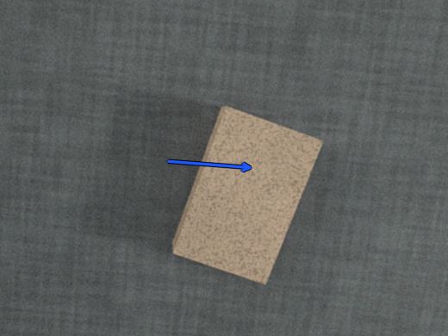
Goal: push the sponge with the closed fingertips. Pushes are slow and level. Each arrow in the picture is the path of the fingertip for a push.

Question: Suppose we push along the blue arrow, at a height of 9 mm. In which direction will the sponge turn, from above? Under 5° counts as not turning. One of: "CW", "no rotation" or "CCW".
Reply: CW
